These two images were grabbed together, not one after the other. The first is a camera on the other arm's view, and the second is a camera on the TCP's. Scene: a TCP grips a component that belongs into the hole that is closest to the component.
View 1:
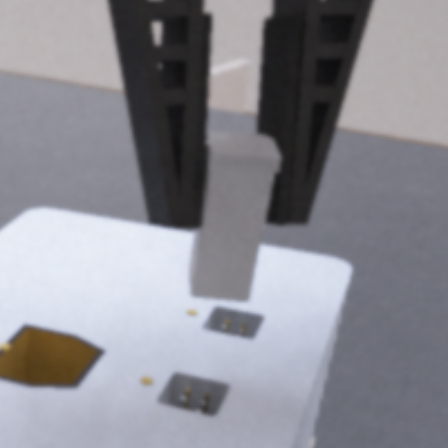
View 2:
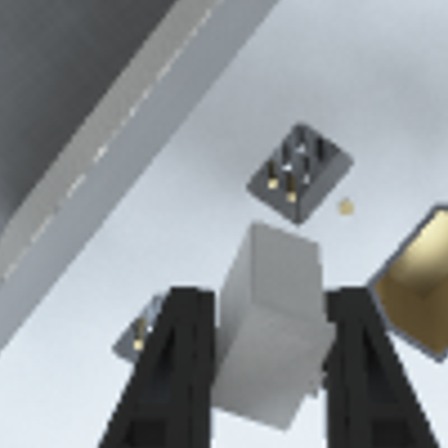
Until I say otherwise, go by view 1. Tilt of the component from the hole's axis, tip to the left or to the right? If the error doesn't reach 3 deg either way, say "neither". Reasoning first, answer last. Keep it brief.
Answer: Tip at [217, 286]
20 mm back along its center line: [240, 155]
If it were straight, that would be at [240, 156]
The difference has a component of 0.2 px to the right
At about 7.43 px/mm, that's 0.2 / 7.43 = 0.0 mm
Its back end leans asin(0.0 / 20) = 0° that way
So: neither

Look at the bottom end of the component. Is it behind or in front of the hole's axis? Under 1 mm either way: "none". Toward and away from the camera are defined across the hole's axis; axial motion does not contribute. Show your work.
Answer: View 1: tip at [217, 286], hole at [193, 393]
View 2: tip at [268, 271], hole at [300, 174]
Let g be the gap along the axis, d the offset away from view 1's camera, and s the offset to the right in view 1
s ≈ 0.7 mm
In view 1 it looks 16.4 mm out along the axis: 0.89 g + 0.47 d = 16.4
In view 2 it looks 10.7 mm out along the axis: 0.38 g + 0.77 d - 0.51 s = 10.7
Solving: g = 14.7 mm, d = 7.1 mm
So: Behind

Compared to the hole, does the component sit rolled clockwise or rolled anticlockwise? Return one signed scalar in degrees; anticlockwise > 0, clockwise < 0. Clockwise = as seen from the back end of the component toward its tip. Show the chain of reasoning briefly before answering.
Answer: Across its tip, its midline runs from [188, 283] to [246, 289]
Matched to the hole, that would run from [189, 281] to [246, 292]
So it's rolled about 15° anticlockwise
So: 15

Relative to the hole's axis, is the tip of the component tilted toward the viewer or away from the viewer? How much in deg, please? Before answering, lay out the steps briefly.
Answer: Tip at [217, 286]
20 mm back along its center line: [240, 155]
If it were straight, that would be at [240, 156]
The difference has a component of 0.3 px away from the viewer
At about 1.83 px/mm, that's 0.3 / 1.83 = 0.2 mm
Its back end leans asin(0.2 / 20) = 1° that way, so its tip points toward the viewer
So: Toward, 1 deg

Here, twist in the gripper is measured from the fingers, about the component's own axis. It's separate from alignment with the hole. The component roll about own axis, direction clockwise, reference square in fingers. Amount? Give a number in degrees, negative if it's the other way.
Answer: 22

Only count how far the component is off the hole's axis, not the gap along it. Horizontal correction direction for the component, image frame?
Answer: left

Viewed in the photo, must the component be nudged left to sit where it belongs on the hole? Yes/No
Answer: Yes
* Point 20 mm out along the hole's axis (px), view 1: [214, 270]
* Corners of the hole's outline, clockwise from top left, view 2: [299, 119], [357, 160], [300, 228], [242, 188]
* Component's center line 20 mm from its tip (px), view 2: [269, 361]
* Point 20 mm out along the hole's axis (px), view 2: [305, 244]
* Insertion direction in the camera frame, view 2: [-0.01, -0.25, 0.97]
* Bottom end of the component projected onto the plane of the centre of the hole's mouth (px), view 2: [267, 217]
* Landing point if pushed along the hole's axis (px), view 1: [202, 373]
